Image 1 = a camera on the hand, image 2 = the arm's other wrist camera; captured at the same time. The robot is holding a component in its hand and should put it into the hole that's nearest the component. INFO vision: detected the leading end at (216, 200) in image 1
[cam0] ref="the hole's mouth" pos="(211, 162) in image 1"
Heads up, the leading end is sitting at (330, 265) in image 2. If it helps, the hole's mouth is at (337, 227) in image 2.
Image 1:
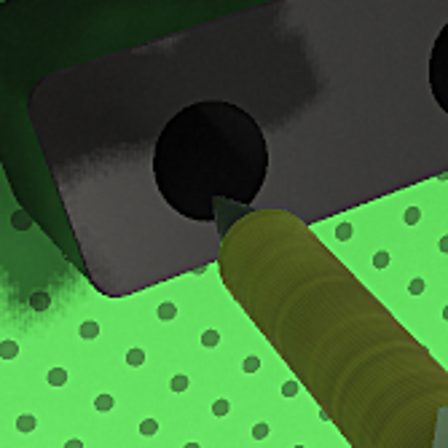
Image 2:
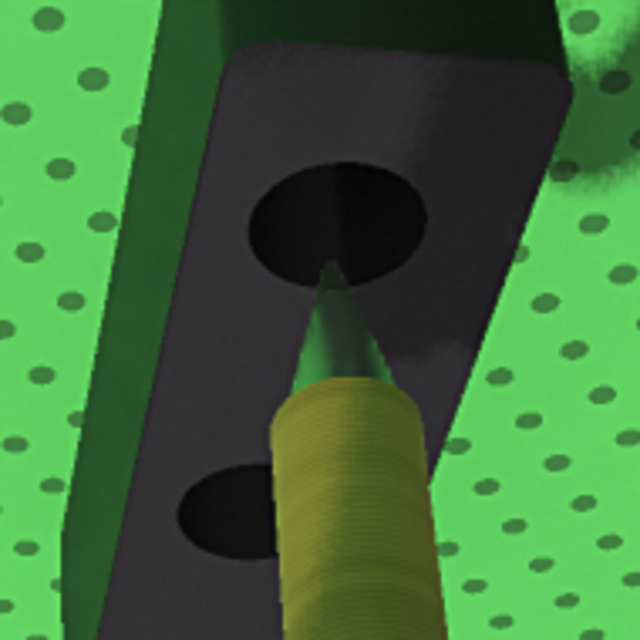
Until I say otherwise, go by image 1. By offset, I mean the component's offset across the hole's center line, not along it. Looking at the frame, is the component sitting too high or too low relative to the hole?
Too low
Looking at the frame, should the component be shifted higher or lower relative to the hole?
Higher
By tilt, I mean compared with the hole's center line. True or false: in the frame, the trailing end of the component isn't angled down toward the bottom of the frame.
False
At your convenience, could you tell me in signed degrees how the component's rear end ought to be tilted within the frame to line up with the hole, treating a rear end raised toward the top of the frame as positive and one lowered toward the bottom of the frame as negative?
+2°
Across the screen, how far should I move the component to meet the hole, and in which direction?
2.5 mm to the right
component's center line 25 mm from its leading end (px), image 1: (284, 277)
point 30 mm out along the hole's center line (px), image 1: (307, 236)
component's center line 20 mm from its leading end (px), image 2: (347, 437)
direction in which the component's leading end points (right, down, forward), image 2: [0.02, -0.73, 0.68]
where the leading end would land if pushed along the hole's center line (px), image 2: (323, 202)
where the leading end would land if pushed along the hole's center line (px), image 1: (195, 182)
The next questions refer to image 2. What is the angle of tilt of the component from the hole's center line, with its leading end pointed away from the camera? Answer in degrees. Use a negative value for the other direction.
4
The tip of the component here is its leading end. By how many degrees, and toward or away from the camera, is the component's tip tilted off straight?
4 degrees, away from the camera.
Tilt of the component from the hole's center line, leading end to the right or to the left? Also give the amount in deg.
0°
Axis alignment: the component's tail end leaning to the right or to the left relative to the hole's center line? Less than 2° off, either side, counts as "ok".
ok
